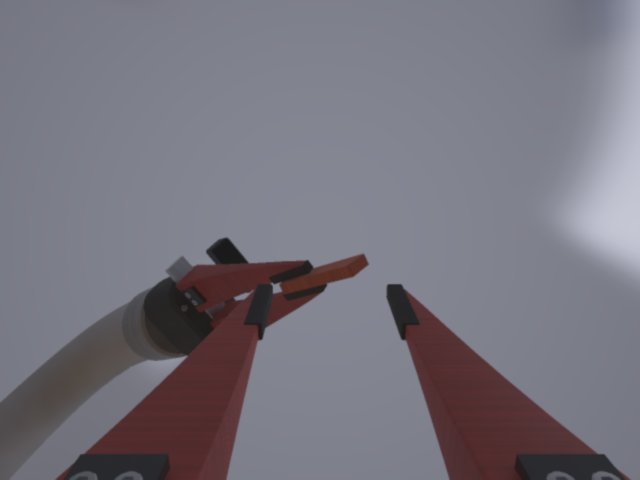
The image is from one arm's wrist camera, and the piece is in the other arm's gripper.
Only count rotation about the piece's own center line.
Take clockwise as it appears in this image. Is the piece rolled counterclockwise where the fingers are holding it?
no

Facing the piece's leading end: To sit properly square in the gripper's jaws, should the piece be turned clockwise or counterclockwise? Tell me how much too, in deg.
counterclockwise, 15.0 deg
